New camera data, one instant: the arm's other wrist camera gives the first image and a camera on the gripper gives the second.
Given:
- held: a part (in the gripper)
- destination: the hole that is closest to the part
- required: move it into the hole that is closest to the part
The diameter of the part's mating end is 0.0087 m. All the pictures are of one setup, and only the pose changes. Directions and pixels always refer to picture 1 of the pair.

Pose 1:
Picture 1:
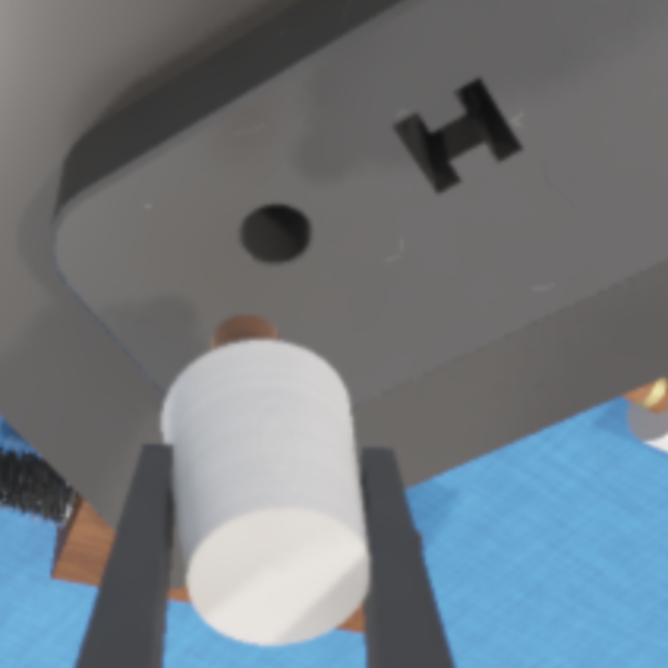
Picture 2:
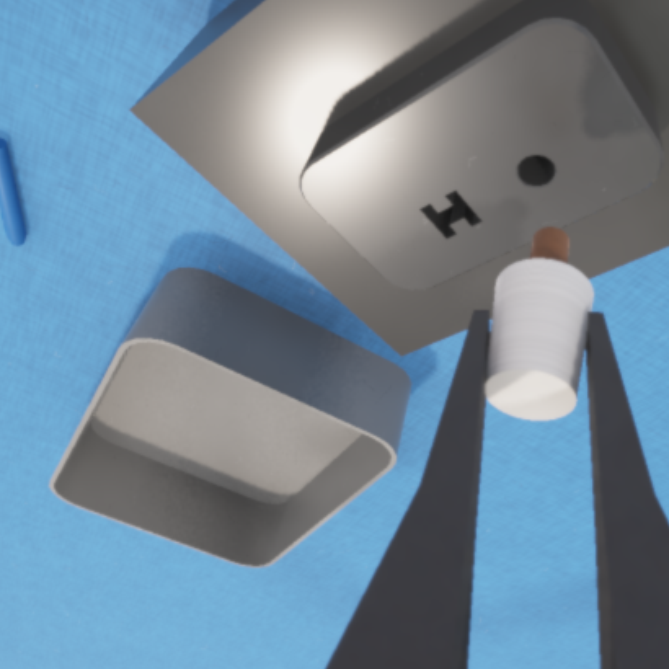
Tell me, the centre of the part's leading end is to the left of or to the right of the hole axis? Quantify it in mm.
left, 4 mm
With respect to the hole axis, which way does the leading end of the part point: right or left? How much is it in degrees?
left, 4.3 degrees
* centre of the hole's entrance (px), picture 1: (275,235)

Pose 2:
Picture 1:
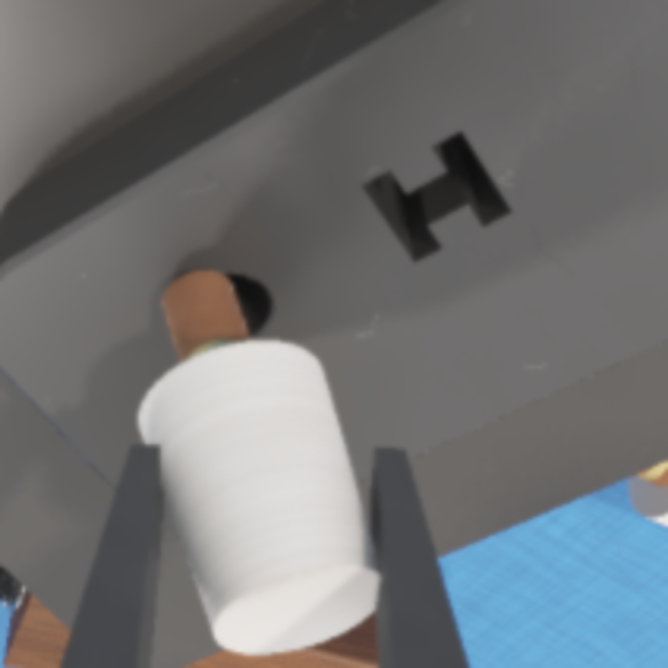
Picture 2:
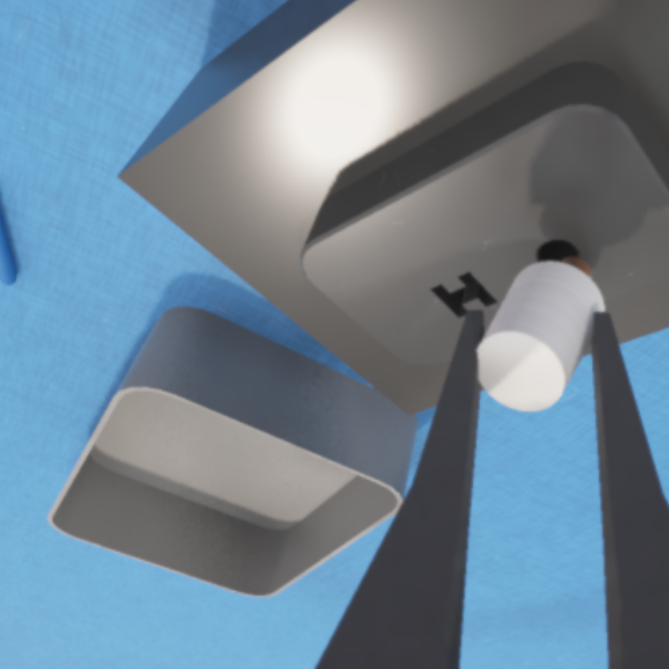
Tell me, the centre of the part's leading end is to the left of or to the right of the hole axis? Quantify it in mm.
left, 4 mm
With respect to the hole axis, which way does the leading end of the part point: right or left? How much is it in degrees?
left, 14.9 degrees
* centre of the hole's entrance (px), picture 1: (231,309)

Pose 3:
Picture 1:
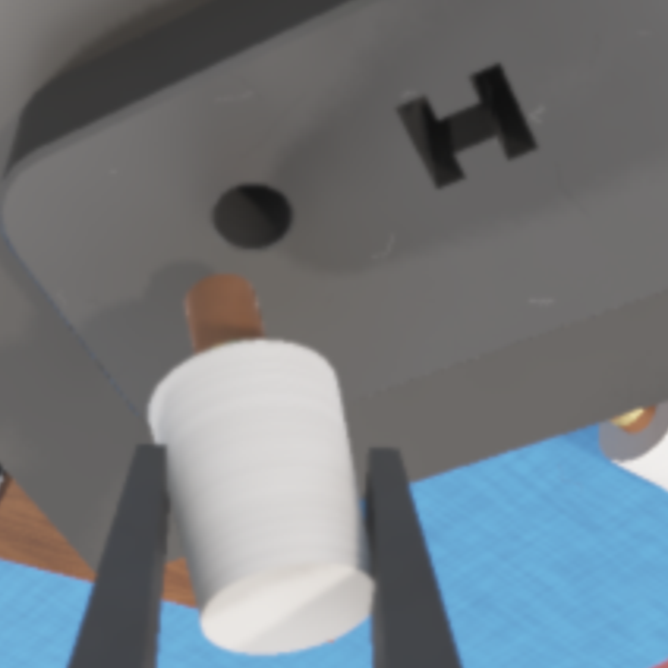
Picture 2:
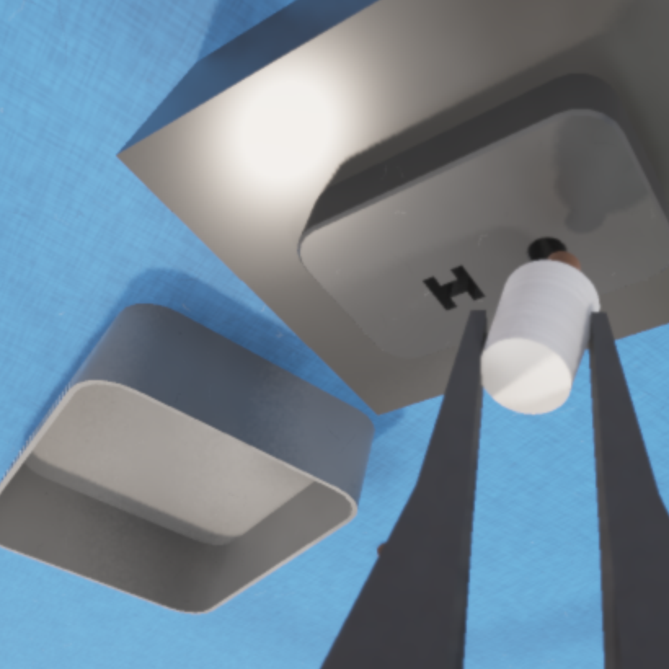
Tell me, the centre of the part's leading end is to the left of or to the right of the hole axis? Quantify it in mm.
left, 4 mm
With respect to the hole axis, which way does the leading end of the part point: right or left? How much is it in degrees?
left, 11.7 degrees
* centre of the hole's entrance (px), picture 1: (252,219)

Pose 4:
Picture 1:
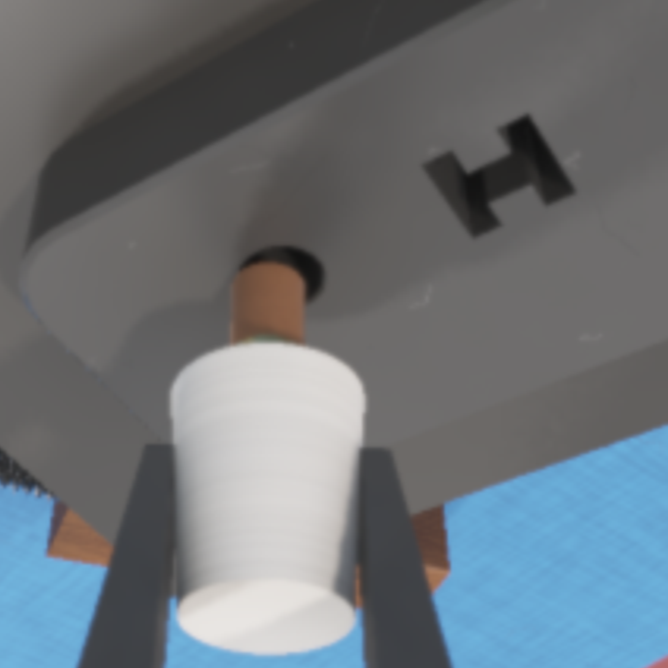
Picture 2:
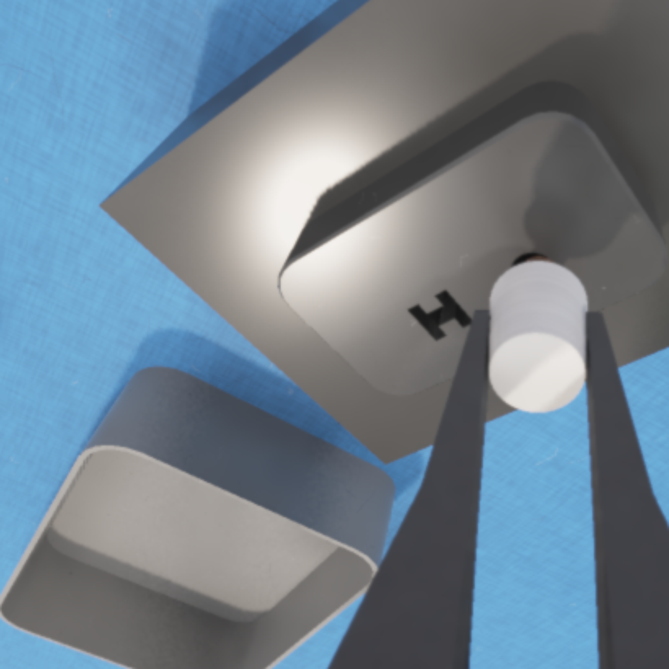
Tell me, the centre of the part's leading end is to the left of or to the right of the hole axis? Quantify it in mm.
left, 2 mm
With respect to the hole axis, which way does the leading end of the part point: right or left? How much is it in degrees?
left, 0.2 degrees
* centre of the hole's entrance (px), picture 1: (281,279)

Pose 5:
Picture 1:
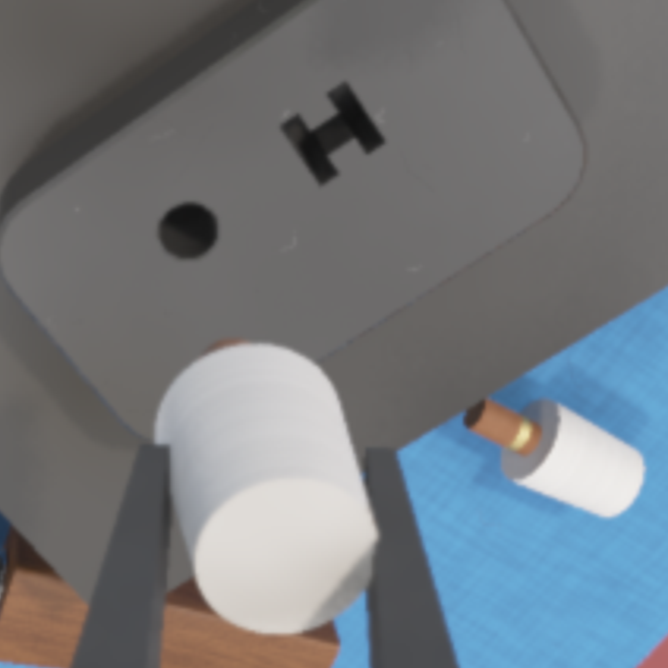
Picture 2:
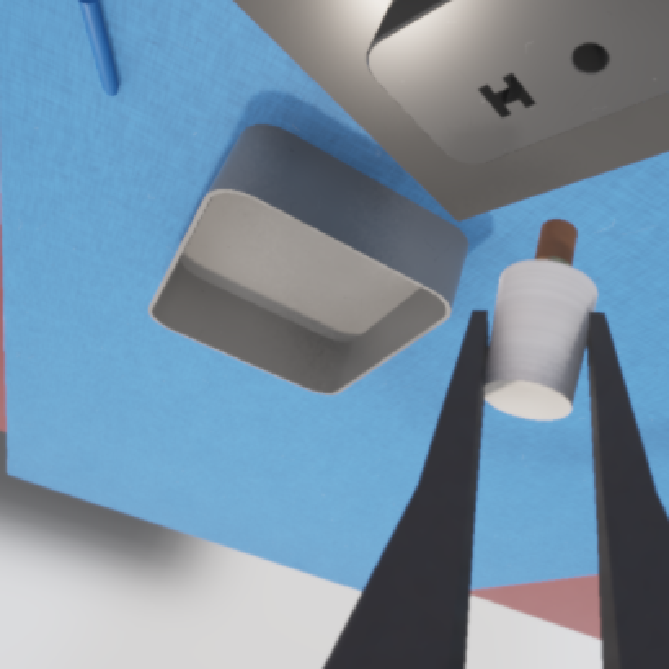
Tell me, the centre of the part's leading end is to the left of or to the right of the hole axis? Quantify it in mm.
right, 1 mm
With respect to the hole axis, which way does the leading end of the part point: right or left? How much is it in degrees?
left, 1.1 degrees
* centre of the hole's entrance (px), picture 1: (188,232)

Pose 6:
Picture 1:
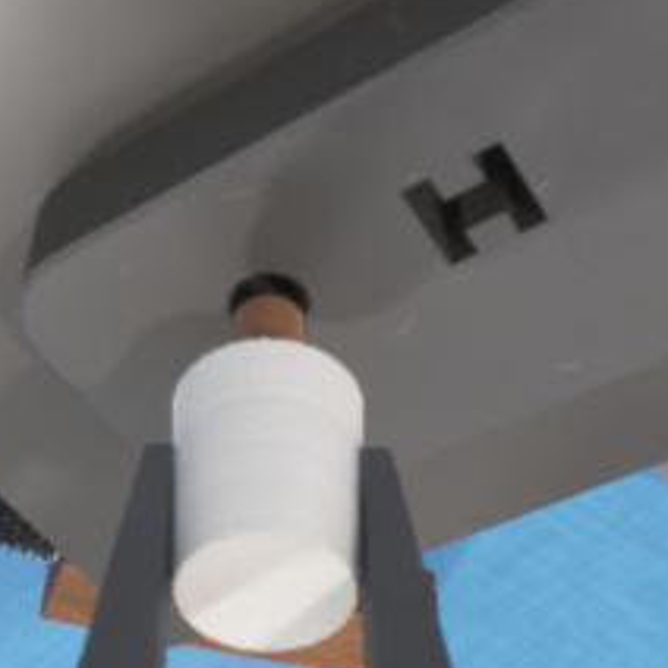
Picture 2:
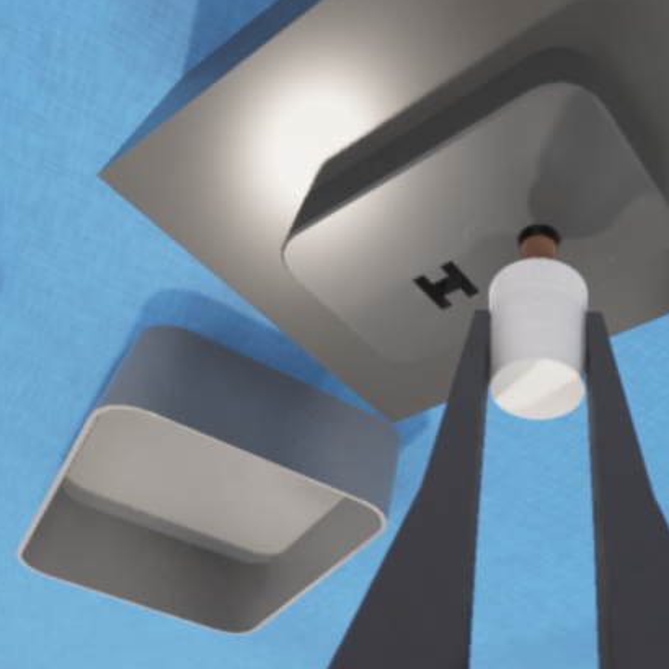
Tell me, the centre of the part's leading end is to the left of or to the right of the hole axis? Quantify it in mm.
0 mm
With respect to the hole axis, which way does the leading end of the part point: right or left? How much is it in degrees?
0.0 degrees
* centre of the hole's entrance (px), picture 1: (268,306)
